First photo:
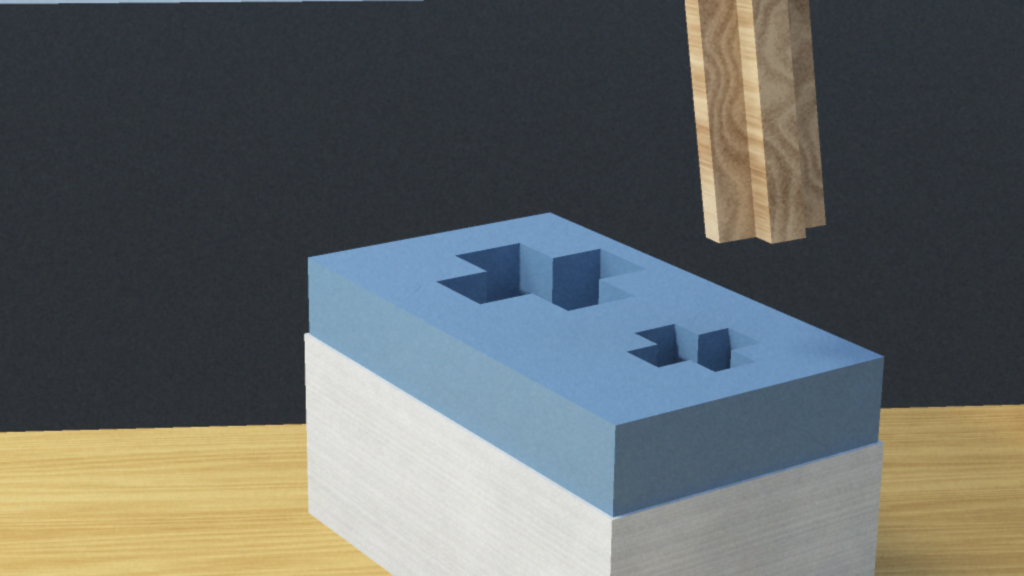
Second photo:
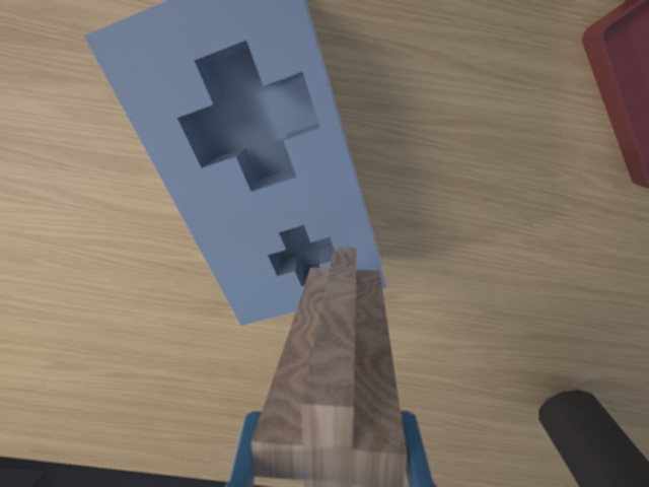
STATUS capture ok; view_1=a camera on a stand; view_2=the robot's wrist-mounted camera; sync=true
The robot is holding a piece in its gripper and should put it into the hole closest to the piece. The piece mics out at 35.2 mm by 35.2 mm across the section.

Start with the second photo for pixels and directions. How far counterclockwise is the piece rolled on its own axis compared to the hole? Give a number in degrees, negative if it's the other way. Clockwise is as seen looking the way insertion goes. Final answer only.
-17
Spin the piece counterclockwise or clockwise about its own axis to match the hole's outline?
Counterclockwise
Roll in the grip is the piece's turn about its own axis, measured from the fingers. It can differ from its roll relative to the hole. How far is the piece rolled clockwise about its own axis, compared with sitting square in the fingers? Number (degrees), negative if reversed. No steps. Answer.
0
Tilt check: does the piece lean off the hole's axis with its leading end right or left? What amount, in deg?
Right, 5°
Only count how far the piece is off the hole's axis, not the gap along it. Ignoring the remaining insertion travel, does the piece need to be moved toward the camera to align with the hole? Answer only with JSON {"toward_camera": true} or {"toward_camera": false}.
{"toward_camera": false}
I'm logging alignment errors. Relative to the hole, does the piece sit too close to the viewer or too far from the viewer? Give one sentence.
It sits too close to the viewer.
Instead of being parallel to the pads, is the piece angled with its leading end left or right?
Right
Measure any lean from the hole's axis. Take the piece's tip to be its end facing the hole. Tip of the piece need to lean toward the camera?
Yes
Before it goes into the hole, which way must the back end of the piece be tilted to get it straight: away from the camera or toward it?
The back end must be tilted 7° away from the camera.
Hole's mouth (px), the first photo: (694, 347)
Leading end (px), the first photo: (765, 230)
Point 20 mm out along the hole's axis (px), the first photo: (696, 285)
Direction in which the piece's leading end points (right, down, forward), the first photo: [0.11, 0.97, 0.23]
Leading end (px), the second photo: (344, 278)
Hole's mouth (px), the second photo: (302, 257)
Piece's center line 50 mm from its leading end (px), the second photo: (339, 334)
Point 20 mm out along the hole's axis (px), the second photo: (300, 274)
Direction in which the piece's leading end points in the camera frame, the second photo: [0.10, -0.32, 0.94]
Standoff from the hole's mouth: 33.9 mm
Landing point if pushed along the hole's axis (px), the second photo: (342, 248)
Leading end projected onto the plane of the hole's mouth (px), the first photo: (760, 334)
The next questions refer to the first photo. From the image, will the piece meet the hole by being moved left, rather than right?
Yes
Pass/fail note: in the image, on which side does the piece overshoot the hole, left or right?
Right
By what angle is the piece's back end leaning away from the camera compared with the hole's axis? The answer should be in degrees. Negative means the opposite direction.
5
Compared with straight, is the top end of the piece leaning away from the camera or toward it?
Away
